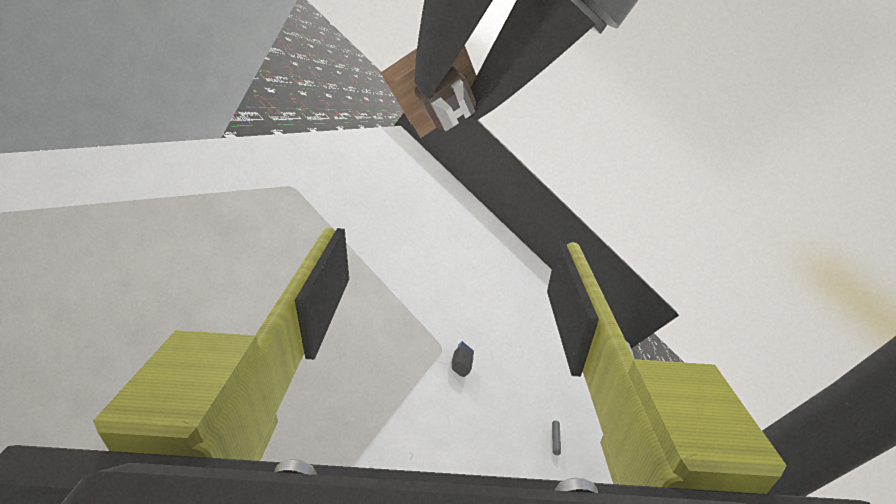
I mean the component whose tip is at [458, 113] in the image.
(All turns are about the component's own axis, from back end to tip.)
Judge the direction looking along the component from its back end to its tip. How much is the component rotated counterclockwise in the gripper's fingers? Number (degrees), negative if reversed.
31

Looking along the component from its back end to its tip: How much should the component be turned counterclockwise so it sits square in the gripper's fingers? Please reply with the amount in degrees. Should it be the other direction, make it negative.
-31

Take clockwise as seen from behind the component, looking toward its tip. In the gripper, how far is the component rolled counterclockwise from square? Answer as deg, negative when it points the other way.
31

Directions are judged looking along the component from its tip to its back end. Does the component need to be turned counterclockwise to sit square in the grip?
yes
